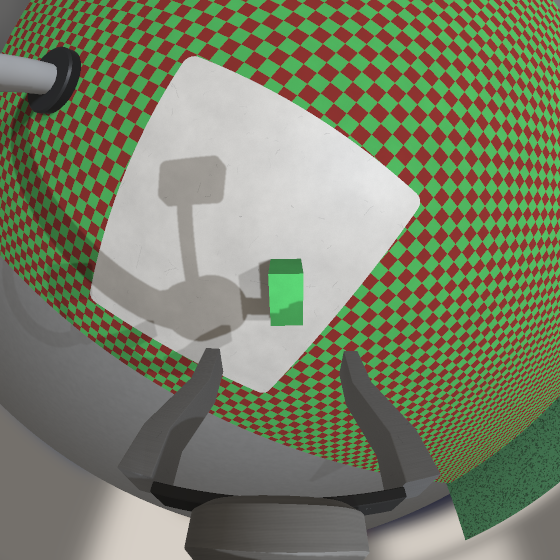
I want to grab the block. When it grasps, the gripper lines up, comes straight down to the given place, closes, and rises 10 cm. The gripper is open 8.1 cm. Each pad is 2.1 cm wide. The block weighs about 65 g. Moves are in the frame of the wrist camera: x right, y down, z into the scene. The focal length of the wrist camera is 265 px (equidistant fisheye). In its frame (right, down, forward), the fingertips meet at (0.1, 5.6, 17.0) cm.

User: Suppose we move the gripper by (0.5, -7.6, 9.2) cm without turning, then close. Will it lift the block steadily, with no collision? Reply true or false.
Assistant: true
